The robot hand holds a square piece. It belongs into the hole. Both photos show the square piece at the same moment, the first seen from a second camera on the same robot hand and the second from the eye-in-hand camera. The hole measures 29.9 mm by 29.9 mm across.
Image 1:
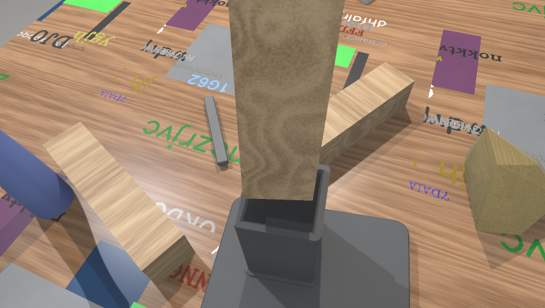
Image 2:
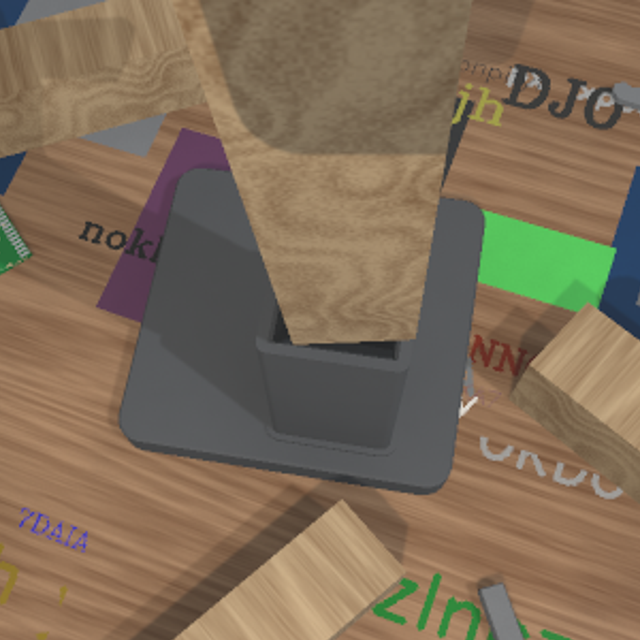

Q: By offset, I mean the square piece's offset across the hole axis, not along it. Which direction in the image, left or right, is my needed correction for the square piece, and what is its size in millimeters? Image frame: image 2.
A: Left, 2.2 mm
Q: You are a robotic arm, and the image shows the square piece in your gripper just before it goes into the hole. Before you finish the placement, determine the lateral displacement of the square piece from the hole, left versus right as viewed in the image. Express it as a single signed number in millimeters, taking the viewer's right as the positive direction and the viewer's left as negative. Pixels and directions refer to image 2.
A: +2.2 mm
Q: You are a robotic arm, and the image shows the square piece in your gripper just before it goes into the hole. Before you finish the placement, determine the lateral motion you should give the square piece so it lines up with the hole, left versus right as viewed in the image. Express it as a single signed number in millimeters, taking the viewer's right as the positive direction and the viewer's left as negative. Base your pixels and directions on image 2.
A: -2.2 mm
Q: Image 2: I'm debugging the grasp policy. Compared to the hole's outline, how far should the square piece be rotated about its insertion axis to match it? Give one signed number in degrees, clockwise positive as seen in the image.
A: 10°
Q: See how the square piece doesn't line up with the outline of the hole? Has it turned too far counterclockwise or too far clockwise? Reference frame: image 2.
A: counterclockwise
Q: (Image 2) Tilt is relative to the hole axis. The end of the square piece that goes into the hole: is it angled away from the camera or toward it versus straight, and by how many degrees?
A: Away from the camera, 9°
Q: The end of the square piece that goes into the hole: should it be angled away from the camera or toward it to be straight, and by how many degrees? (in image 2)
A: Toward the camera, 9°
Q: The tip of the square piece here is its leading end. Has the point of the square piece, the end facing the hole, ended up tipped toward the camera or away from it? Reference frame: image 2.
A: Away from it
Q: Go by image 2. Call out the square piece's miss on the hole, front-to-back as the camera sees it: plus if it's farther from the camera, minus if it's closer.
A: -4.0 mm
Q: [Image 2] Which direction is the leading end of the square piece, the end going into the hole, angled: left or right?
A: right
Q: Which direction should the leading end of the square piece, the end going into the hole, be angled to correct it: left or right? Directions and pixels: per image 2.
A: left
